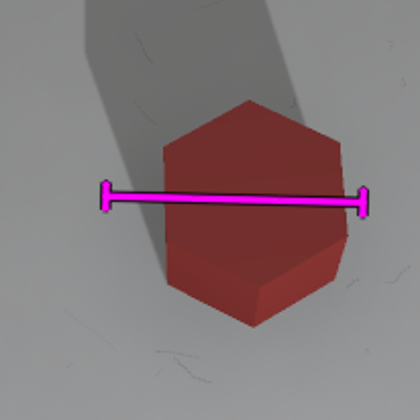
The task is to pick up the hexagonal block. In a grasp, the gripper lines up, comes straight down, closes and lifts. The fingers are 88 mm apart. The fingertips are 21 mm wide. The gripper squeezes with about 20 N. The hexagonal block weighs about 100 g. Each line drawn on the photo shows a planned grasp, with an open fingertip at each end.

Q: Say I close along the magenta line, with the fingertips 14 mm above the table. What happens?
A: It's held firmly, and lifts cleanly.
